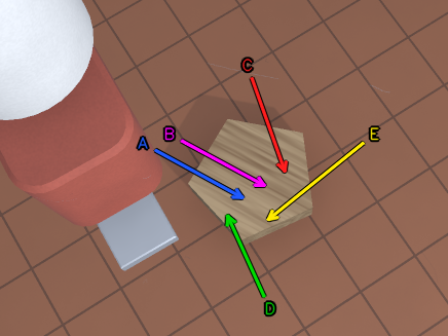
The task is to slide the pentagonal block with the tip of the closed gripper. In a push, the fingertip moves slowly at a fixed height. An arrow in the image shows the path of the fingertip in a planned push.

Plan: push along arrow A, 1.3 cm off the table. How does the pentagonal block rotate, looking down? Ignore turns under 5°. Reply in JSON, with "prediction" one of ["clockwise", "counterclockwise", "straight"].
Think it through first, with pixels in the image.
The push goes from (156, 150) to (242, 197).
In the image, it goes mostly right.
The center of mass is at (255, 180).
The push's line passes below the center of mass.
Pushing right, below the center of mass, turns it counterclockwise.
Answer: {"prediction": "counterclockwise"}
